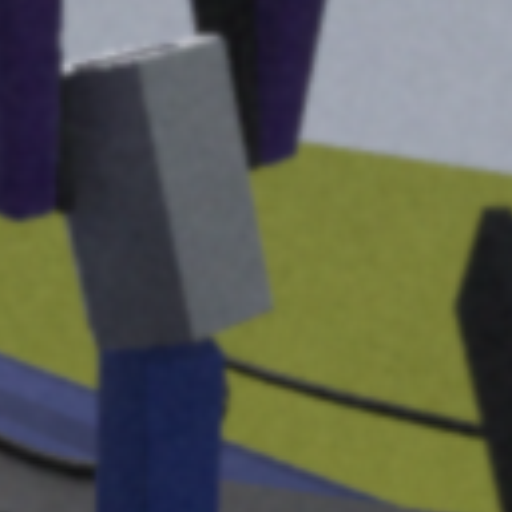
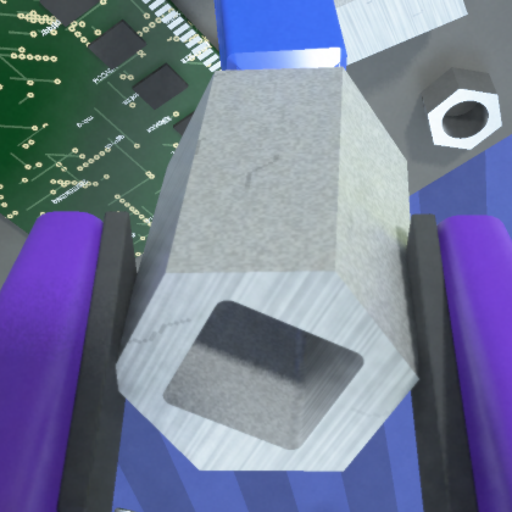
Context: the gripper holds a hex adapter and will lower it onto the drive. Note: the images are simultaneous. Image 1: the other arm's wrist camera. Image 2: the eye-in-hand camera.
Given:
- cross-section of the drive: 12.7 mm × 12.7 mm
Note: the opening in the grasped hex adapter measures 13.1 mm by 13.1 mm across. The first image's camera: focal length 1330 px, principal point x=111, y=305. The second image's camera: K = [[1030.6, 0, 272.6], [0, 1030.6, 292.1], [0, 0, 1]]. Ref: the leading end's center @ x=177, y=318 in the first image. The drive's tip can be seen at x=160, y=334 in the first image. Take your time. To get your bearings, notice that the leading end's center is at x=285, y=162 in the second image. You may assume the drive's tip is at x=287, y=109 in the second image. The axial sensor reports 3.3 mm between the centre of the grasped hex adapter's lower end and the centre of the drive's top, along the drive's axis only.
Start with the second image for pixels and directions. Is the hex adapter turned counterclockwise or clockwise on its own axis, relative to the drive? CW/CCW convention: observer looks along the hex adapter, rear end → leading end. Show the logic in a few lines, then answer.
Across its leading end, its midline runs from x=190, y=118 to x=376, y=203
Matched to the drive, that would run from x=182, y=157 to x=390, y=166
So it's rolled about 26° clockwise
Answer: Clockwise

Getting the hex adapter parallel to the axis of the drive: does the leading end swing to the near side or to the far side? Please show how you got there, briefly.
If it were straight, the hex adapter would be seen about 41° from end-on
It's seen about 32° from end-on
Its rear end leans 41 - 32 = 9° to the near side, so its leading end points to the far side
Answer: Near side

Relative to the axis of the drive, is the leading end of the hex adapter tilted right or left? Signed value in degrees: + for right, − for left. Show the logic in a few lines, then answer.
Leading end at x=285, y=162
30 mm back along its center line: x=264, y=347
If it were straight, that would be at x=321, y=381
The difference has a component of 48.9 px left
At about 11.46 px/mm, that's 48.9 / 11.46 = 4.3 mm
Its rear end leans asin(4.3 / 30) = 8° that way, so its leading end points right
Answer: 8

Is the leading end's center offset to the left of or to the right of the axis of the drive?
Left

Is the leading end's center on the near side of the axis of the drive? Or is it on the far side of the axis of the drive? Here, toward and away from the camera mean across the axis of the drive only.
Far side

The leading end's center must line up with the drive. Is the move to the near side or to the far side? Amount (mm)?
Near side, 4.4 mm

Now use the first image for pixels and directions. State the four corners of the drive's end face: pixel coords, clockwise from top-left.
x=105, y=329, x=171, y=318, x=216, y=338, x=149, y=350

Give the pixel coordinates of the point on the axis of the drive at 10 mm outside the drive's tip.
x=162, y=260

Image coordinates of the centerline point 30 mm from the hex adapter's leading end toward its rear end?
x=130, y=87

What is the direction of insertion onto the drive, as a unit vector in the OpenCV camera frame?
[-0.01, 0.96, 0.27]

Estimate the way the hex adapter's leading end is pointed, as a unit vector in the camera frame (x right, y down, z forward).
[0.21, 0.95, 0.23]

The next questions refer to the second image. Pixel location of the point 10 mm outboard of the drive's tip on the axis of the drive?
x=298, y=170

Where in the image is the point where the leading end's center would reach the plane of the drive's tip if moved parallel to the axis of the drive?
x=282, y=142

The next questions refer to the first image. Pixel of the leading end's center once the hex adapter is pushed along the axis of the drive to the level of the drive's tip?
x=177, y=343

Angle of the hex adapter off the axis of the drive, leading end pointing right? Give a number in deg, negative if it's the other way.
13
